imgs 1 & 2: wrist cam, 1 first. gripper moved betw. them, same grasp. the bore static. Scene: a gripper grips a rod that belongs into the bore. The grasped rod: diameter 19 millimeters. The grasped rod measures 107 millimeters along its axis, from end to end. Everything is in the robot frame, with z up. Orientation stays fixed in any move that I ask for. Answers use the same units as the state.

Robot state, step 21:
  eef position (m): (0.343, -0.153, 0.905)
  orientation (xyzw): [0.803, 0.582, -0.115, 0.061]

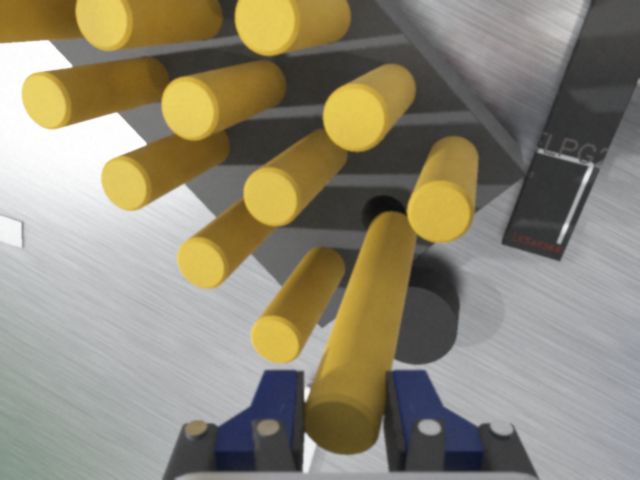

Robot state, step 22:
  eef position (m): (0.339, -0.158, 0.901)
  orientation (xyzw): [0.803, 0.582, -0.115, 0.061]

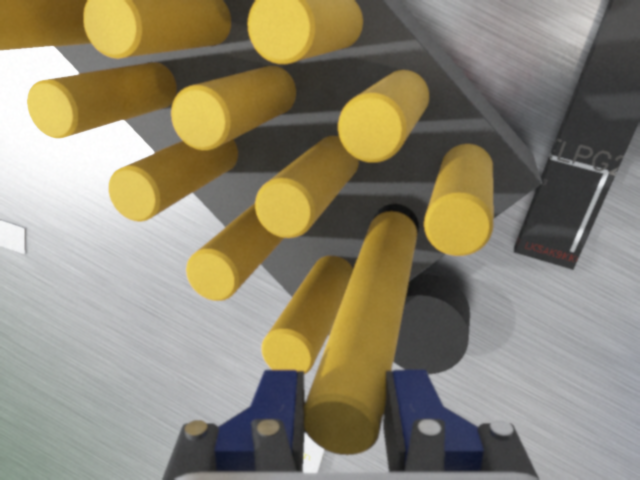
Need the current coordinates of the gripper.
(0.339, -0.158, 0.901)
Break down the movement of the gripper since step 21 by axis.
(-0.004, -0.005, -0.004)
